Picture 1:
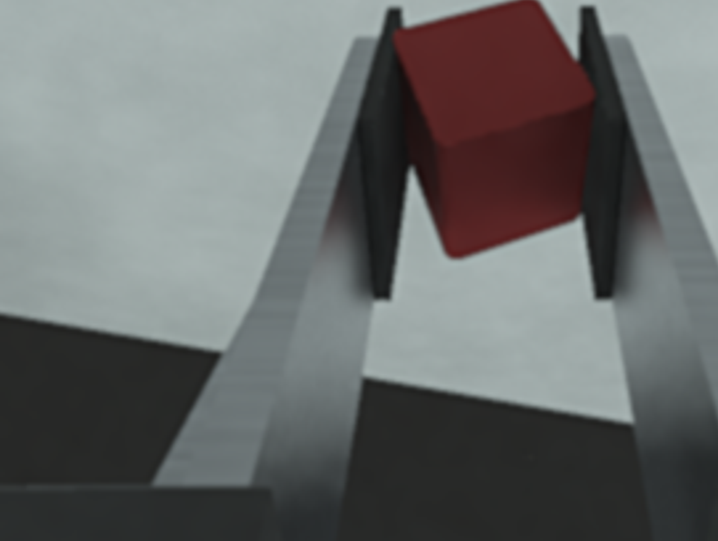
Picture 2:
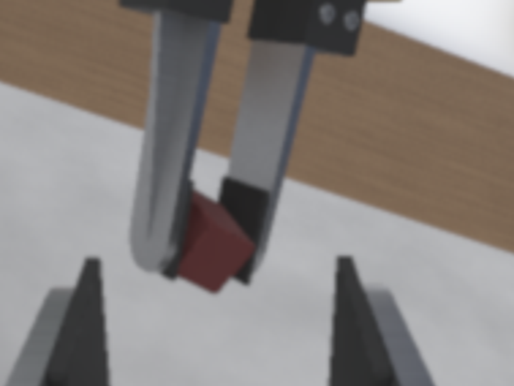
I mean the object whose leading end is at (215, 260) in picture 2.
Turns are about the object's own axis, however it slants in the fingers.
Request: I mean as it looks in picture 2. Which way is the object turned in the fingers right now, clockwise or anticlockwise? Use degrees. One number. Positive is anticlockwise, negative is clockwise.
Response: -20
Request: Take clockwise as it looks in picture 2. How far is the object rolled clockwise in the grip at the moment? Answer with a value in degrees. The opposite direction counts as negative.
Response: 20
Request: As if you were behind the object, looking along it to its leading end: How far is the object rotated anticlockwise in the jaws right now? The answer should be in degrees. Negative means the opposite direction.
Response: 20
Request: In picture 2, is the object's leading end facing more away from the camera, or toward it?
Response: Toward
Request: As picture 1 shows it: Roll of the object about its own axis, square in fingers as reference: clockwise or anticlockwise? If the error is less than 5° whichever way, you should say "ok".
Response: Anticlockwise
